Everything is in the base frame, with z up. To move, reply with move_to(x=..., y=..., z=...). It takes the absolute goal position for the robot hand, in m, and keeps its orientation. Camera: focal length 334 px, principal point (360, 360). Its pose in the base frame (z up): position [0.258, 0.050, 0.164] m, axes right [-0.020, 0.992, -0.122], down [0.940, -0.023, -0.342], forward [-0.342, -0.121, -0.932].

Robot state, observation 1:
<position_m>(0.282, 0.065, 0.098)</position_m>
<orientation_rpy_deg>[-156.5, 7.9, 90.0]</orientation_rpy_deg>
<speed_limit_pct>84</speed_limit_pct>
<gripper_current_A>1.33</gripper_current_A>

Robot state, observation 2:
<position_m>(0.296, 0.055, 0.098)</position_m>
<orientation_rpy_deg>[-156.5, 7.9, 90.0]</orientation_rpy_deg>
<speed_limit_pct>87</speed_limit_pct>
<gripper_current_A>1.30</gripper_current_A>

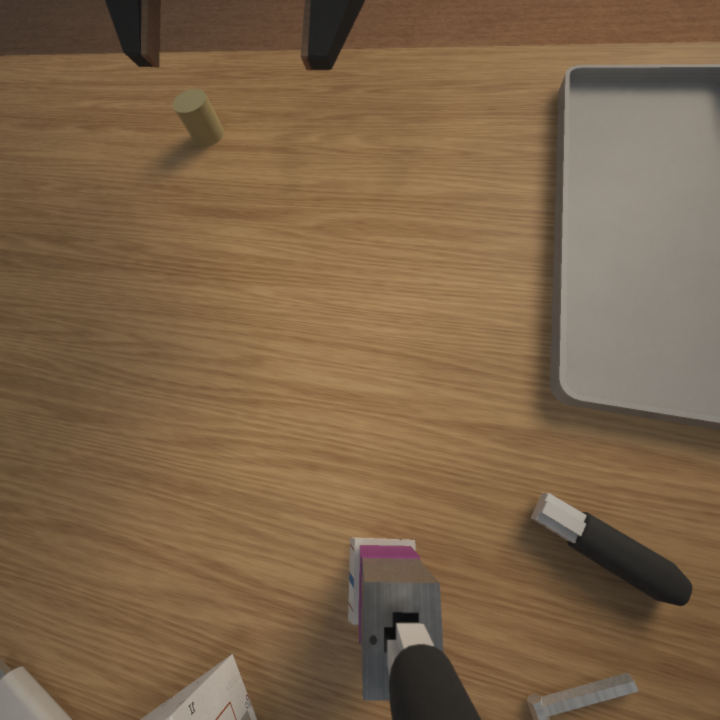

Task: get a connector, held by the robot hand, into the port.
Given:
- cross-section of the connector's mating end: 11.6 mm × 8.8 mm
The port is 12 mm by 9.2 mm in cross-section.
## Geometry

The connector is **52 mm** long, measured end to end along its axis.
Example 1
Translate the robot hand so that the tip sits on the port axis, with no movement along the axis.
move_to(x=0.296, y=0.055, z=0.098)

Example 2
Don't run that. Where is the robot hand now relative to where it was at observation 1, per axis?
(0.014, -0.010, 0.000)

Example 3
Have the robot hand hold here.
move_to(x=0.296, y=0.055, z=0.098)

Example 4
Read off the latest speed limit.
87%
